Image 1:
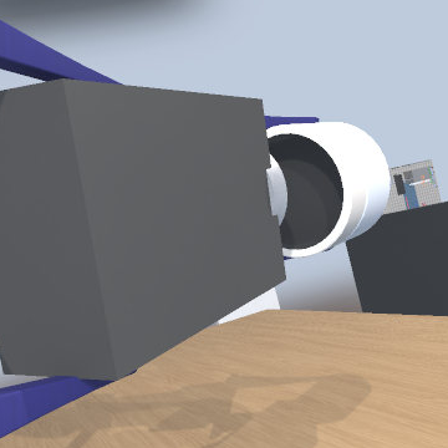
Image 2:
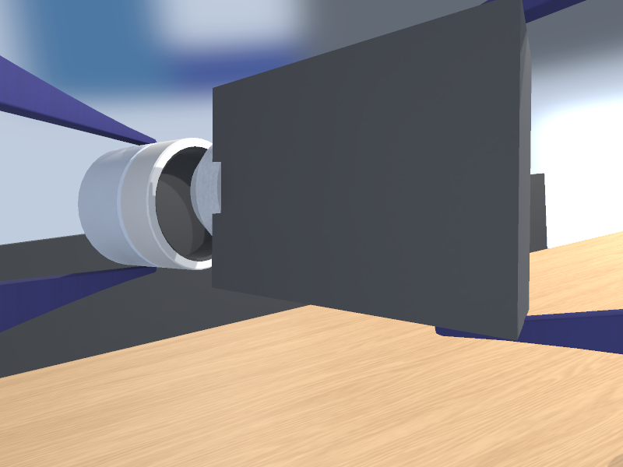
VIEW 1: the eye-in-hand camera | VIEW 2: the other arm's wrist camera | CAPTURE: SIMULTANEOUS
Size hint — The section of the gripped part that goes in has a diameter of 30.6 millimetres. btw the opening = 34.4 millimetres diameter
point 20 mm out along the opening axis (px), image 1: (256, 200)
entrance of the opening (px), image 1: (290, 192)
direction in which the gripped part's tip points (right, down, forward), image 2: [-0.85, -0.01, 0.53]
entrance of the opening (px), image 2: (202, 204)
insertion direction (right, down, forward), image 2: [-0.85, -0.01, 0.52]
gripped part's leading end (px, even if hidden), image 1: (252, 190)
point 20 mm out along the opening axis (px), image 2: (251, 202)
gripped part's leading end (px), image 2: (219, 193)
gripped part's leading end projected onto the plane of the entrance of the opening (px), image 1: (273, 186)
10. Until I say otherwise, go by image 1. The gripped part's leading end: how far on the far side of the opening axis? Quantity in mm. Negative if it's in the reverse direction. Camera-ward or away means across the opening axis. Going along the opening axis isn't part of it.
5.3
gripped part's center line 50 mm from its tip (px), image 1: (135, 216)
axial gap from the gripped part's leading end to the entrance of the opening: 12.3 mm
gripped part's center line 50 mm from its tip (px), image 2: (382, 185)
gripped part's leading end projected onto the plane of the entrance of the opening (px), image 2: (188, 195)
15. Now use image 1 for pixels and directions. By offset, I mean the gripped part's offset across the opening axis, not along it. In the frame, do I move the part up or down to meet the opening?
down
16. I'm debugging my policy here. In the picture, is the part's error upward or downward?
Upward
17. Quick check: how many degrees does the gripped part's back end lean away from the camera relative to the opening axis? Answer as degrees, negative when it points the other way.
0
